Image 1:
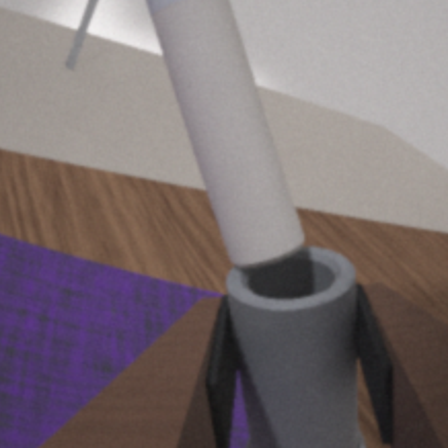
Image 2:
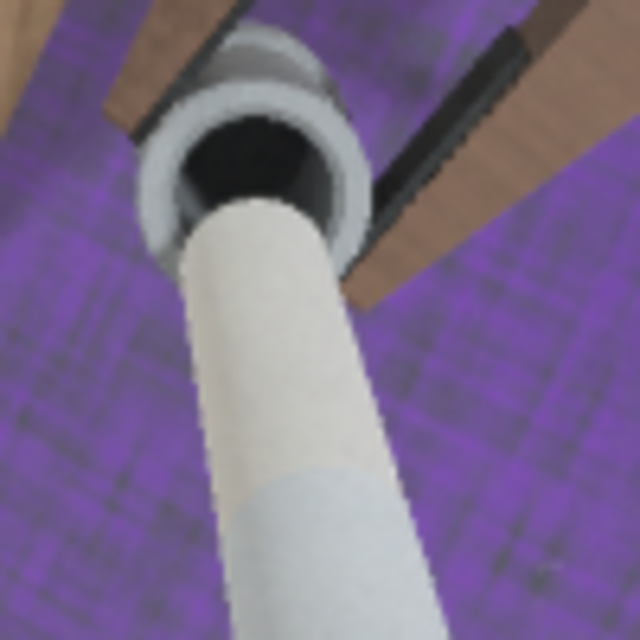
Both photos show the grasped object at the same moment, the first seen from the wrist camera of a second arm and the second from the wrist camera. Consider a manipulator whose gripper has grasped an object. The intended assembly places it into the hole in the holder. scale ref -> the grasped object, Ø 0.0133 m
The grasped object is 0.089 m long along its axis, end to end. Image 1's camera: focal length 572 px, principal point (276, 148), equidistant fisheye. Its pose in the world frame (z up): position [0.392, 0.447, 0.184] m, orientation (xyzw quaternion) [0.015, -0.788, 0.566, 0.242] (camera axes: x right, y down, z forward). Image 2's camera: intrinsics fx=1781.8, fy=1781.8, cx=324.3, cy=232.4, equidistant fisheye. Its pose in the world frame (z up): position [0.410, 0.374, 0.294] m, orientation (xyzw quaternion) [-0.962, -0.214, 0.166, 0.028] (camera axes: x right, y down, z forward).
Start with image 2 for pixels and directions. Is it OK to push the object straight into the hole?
No. Tilt the object's back end 4.0 degrees left and 15.2 degrees up in the image, pivoting on its tip. Move the object 5.6 mm up in the image. Then slide it straight in.
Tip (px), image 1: (269, 253)
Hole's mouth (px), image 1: (290, 273)
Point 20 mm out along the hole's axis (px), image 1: (280, 159)
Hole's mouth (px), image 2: (254, 197)
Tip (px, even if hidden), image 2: (253, 262)
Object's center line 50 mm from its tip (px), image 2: (330, 597)
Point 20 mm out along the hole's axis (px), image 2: (262, 237)
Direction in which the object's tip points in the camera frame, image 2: [-0.14, -0.43, 0.89]
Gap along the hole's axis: 1.7 mm
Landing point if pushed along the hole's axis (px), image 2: (252, 258)
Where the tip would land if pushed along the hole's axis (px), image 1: (270, 262)
